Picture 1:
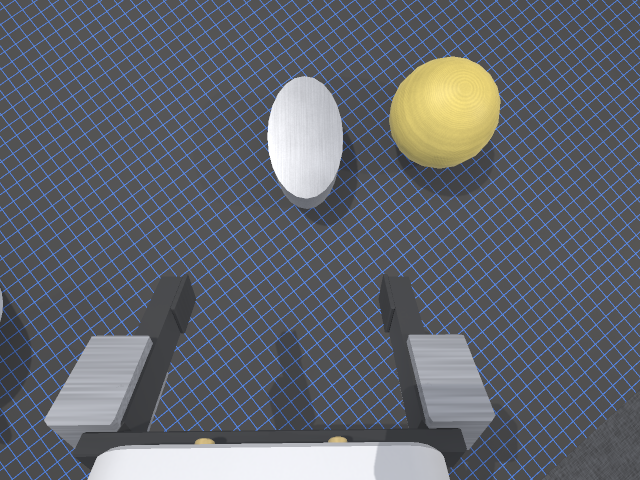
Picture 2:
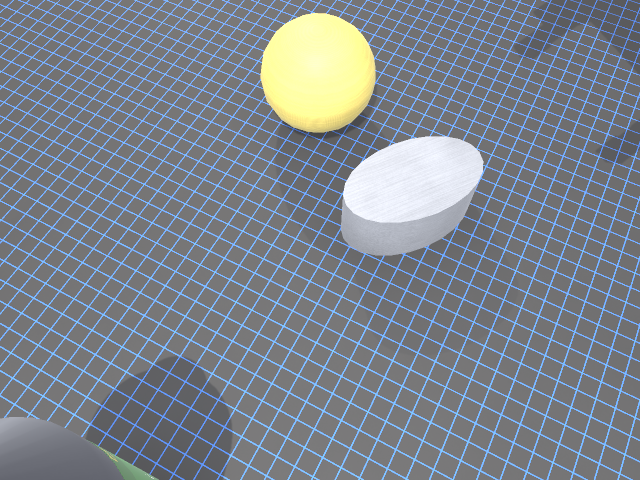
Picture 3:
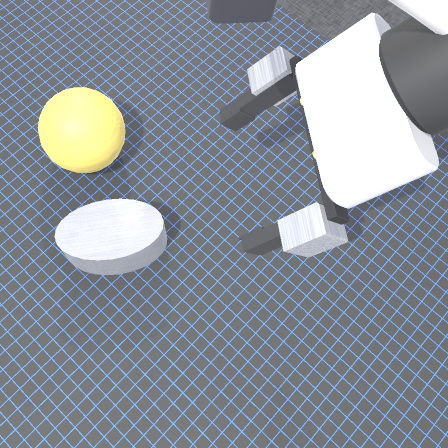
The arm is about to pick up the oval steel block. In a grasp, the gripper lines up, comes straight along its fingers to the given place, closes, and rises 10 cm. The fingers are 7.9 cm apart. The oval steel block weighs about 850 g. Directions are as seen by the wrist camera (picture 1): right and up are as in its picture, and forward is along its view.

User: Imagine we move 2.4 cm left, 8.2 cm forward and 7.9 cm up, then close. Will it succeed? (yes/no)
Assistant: no

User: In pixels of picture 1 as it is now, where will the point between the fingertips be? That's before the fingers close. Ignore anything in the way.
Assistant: [262, 149]

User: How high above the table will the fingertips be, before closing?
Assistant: 2.6 cm

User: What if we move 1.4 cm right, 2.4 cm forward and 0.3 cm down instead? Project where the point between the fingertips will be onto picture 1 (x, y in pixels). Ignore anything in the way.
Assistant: [320, 285]

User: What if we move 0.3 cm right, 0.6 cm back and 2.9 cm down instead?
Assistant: [293, 359]
